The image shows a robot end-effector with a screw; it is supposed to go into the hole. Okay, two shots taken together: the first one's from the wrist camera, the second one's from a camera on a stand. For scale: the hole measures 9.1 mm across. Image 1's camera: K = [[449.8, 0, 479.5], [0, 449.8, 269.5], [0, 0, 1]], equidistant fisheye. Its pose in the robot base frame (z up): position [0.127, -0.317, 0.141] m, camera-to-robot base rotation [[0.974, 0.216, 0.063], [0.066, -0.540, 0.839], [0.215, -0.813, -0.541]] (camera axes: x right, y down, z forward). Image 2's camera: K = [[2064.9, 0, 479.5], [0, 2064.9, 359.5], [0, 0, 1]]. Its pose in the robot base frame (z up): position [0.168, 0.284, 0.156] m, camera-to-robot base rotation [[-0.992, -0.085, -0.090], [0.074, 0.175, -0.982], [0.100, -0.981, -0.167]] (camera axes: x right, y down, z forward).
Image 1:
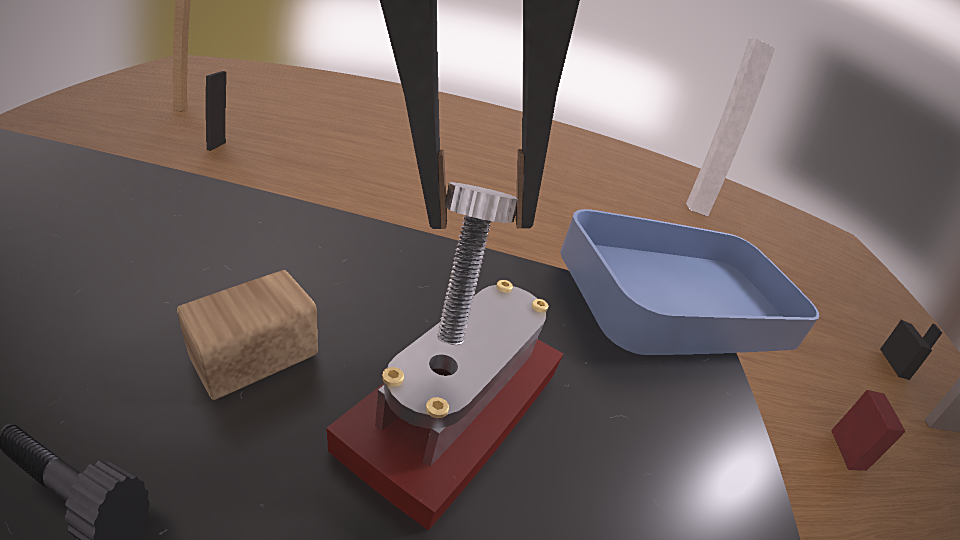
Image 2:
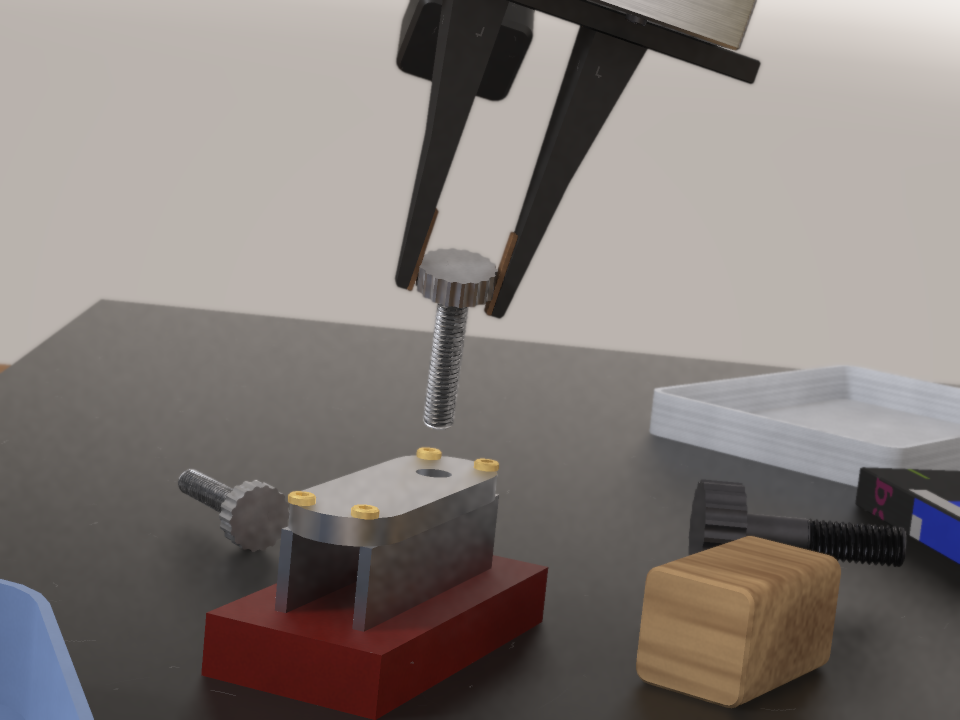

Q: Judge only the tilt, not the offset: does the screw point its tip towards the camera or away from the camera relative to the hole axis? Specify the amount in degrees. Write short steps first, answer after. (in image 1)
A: If it were straight, the screw would be seen about 48° from end-on
It's seen about 66° from end-on
Its back end leans 66 - 48 = 18° away from the camera, so its tip points towards the camera
Answer: 18° towards
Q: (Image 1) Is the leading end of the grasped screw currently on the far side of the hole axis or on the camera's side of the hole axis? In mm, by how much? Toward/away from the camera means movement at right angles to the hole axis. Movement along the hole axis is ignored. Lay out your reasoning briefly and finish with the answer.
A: Image 1: tip at (450, 339), hole at (443, 364)
Image 2: tip at (437, 422), hole at (433, 473)
Let g be the gap along the axis, d the offset away from image 1's camera, and s the offset to the right in image 1
s ≈ 0.2 mm
In image 1 it looks 7.6 mm out along the axis: 0.7 g + 0.71 d = 7.6
In image 2 it looks 12.7 mm out along the axis: 0.97 g - 0.22 d - 0.01 s = 12.7
Solving: g = 12.7 mm, d = -1.8 mm
Answer: 1.8 mm to the camera's side
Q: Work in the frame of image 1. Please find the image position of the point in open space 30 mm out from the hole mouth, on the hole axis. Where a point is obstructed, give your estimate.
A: (461, 288)
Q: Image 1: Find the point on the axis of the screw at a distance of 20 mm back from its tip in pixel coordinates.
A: (464, 274)
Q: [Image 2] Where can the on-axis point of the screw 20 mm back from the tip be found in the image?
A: (446, 352)
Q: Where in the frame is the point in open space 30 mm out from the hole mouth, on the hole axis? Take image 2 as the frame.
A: (445, 355)
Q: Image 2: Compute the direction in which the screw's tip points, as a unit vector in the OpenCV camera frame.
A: [-0.12, 0.87, 0.47]
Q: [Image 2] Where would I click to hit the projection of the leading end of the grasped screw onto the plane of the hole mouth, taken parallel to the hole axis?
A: (433, 471)
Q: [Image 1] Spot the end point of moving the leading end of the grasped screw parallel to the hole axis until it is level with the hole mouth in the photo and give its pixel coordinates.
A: (443, 368)
